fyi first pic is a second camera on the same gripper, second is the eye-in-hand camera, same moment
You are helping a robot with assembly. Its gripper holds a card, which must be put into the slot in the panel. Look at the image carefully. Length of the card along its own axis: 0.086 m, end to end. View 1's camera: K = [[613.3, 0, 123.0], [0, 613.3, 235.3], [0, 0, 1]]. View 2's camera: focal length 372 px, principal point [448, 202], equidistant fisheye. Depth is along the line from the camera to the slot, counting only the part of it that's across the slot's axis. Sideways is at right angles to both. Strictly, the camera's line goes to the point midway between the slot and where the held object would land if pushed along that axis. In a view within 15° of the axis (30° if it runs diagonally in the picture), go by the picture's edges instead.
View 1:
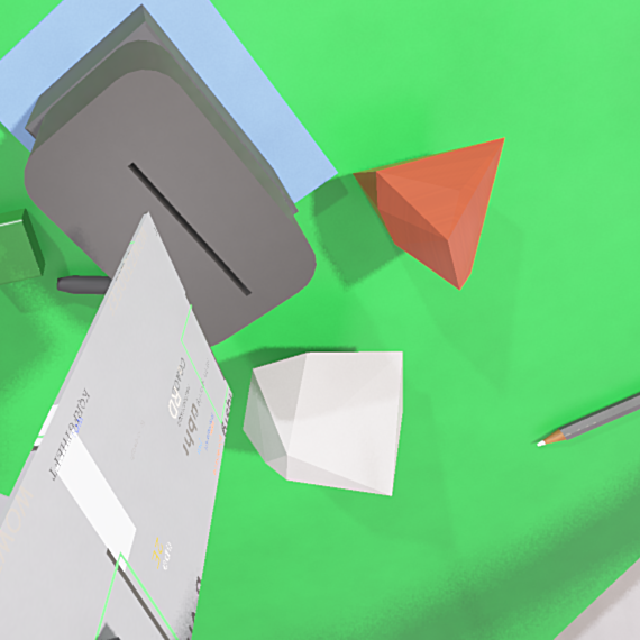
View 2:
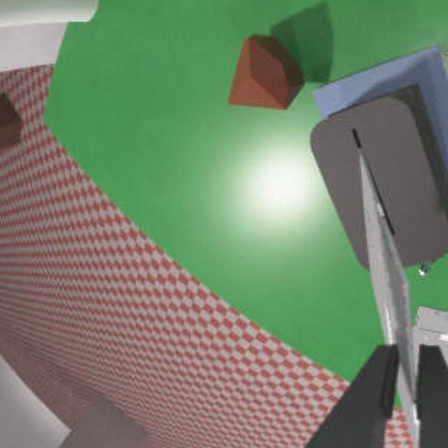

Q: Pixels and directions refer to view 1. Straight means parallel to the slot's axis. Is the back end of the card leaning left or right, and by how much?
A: Left, 16.3°

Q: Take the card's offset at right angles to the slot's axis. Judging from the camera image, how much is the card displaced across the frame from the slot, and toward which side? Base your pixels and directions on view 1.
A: 4.0 mm toward the left

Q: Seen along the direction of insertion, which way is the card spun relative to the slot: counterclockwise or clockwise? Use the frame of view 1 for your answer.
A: It's spun clockwise.

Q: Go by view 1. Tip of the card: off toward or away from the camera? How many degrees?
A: Toward, 1.9°

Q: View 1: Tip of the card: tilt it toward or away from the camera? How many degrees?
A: Away, 1.9°
